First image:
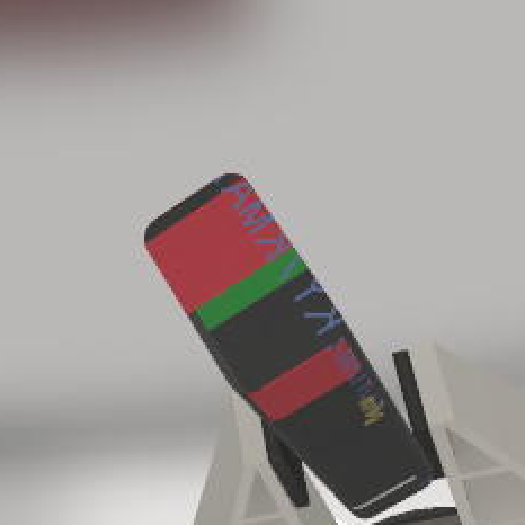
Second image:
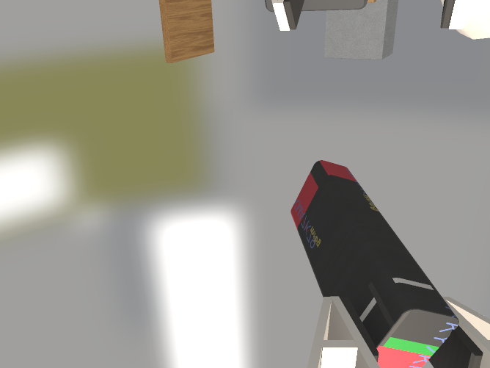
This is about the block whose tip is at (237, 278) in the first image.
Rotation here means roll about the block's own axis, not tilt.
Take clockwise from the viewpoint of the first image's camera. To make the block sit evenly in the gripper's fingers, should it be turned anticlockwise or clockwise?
Clockwise
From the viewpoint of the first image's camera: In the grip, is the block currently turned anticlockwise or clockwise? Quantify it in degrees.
Anticlockwise, 18 deg
